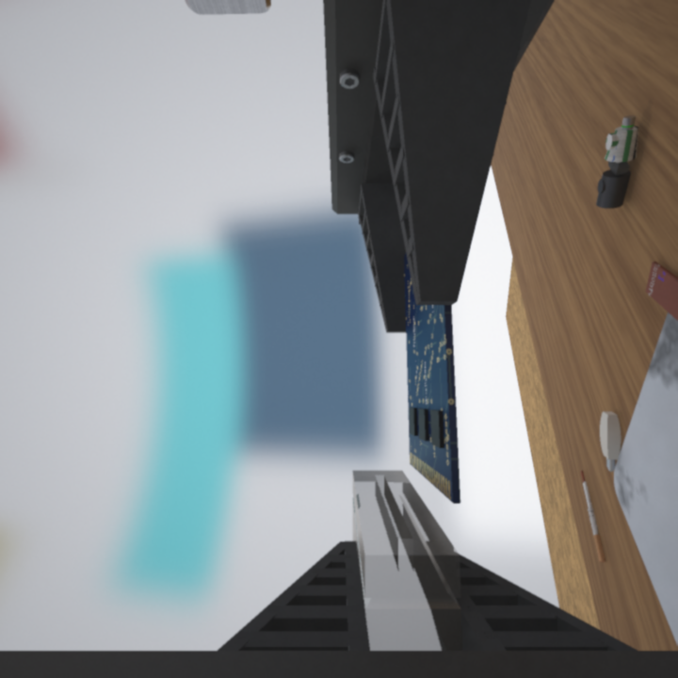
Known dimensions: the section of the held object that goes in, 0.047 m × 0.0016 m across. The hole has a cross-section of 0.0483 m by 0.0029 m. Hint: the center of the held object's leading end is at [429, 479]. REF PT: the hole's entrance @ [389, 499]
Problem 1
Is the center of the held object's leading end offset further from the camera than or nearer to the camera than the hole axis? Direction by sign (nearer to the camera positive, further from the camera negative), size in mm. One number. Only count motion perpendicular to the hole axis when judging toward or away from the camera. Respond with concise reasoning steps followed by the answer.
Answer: Leading end at [429, 479], hole at [389, 499]
Gap along the axis ≈ 4.7 mm
Pushed straight in, it lands at [429, 498]
Its miss has a component of 2.7 px further from the camera
Scale that way ≈ 1.21 px/mm
Offset = 2.7 / 1.21 = 2.2 mm
So: -2.2

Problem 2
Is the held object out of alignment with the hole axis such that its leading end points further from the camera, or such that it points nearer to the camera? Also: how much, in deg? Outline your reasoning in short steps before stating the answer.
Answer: If it were straight, the held object would be seen about 76° from end-on
It's seen about 79° from end-on
Its tail end leans 79 - 76 = 3° further from the camera, so its leading end points nearer to the camera
So: 3 degrees nearer
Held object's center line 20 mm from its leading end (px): [426, 399]
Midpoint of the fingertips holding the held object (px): [412, 321]
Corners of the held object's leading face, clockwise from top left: [409, 464], [415, 464], [460, 503], [452, 503]
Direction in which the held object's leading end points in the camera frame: [0.00, 0.99, -0.15]
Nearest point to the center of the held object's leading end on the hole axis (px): [389, 480]
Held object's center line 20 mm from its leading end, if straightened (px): [427, 400]
